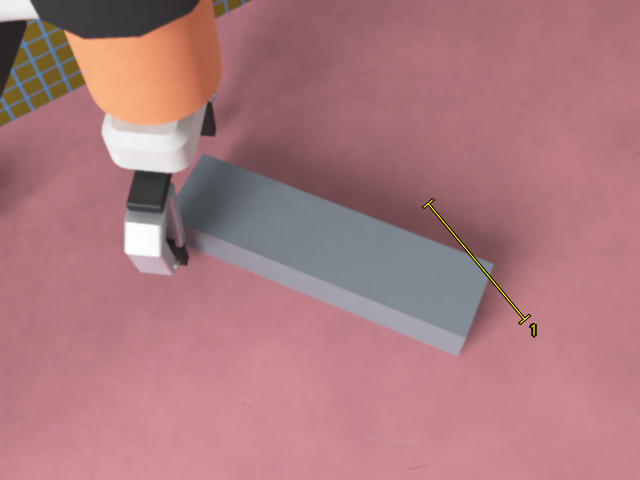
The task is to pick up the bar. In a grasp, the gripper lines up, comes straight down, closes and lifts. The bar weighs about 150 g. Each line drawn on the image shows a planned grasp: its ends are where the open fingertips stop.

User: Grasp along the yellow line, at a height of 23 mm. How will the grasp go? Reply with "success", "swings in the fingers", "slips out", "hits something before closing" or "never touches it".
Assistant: slips out
